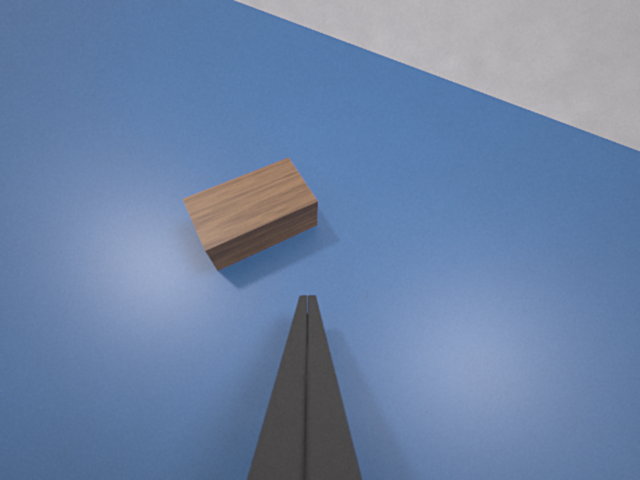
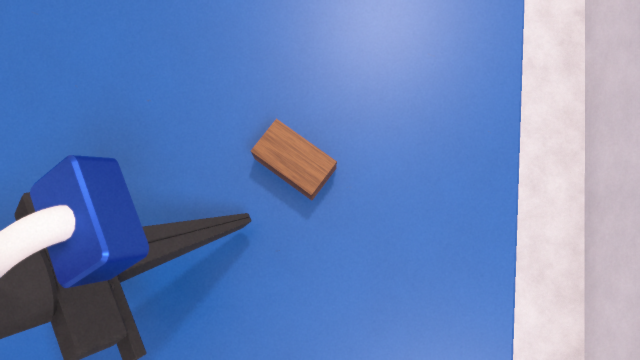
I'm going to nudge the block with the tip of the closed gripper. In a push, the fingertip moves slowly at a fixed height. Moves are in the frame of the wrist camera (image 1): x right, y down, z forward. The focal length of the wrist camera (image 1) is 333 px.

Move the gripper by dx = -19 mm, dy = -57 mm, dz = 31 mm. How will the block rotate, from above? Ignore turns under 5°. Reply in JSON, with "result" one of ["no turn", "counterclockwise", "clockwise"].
{"result": "counterclockwise"}
